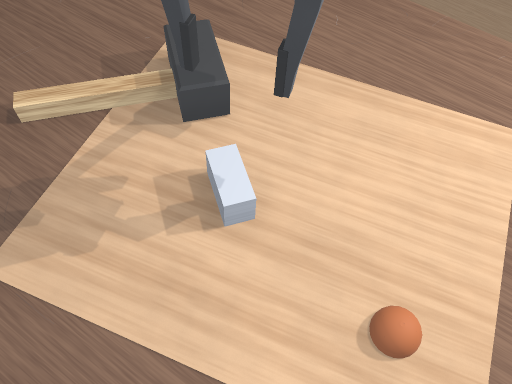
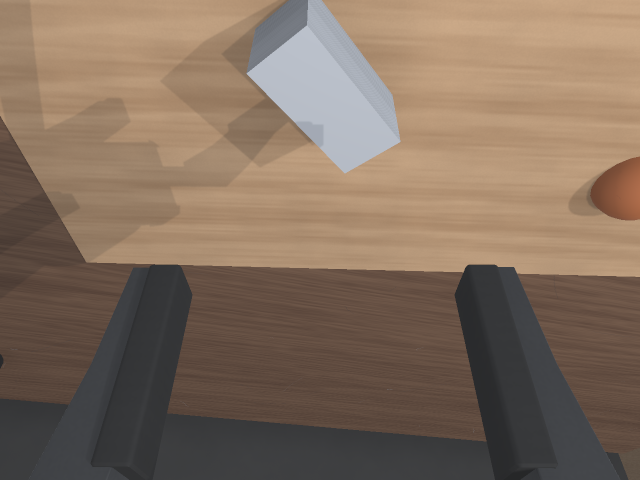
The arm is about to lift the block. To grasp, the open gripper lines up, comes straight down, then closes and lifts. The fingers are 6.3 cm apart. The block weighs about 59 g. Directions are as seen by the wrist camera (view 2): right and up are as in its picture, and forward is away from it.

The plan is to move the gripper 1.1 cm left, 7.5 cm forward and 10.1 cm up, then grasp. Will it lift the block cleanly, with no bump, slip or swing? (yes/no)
no

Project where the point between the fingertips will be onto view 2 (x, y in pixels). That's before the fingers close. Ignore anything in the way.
(293, 9)
